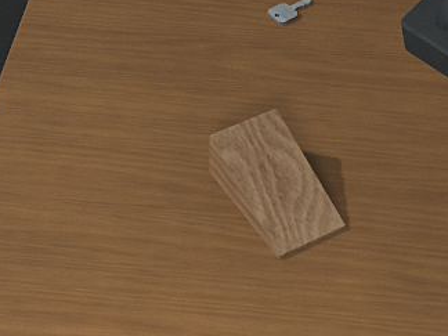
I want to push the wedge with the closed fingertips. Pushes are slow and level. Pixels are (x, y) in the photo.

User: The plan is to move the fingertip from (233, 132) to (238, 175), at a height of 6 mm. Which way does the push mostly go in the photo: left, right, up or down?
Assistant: down

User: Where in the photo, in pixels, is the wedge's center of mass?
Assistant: (266, 175)

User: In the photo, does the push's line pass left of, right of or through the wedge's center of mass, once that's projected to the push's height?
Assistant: Left of it

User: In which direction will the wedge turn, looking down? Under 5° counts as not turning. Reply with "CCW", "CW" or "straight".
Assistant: CCW
